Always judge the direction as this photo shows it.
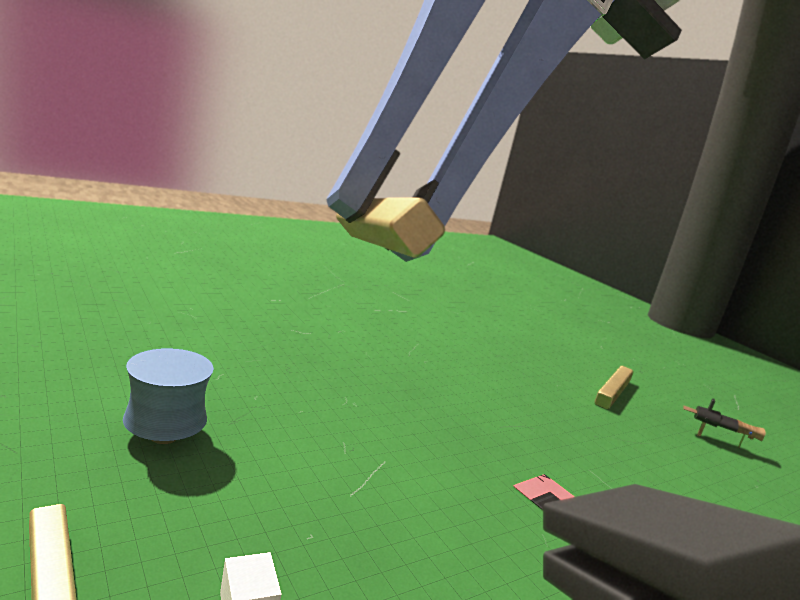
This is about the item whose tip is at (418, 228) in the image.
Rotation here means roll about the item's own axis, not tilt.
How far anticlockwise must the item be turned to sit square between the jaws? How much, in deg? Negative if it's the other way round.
15
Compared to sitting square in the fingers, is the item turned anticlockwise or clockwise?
clockwise
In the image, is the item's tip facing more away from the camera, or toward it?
toward
